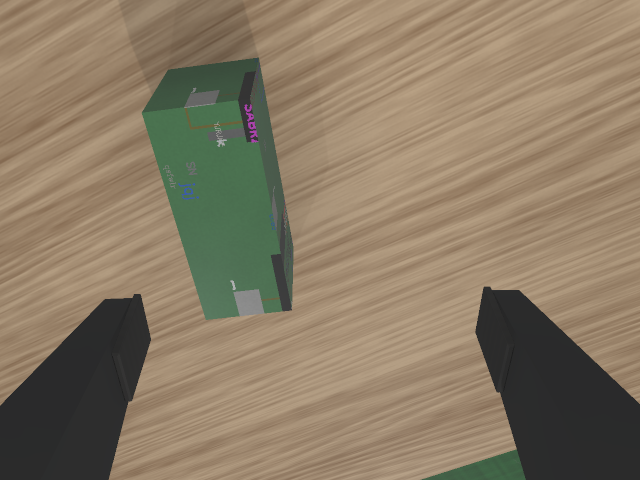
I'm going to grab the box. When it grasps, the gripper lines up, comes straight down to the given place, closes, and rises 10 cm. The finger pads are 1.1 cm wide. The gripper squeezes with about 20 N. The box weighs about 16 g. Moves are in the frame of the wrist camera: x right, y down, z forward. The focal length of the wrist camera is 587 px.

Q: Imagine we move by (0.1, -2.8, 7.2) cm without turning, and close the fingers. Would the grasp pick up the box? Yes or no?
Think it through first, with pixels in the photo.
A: Open fingertips: (219, 192) and (417, 188)
Their height above the table: 1.6 cm
Way in: a finger hits the box at (210, 239).
Answer: No
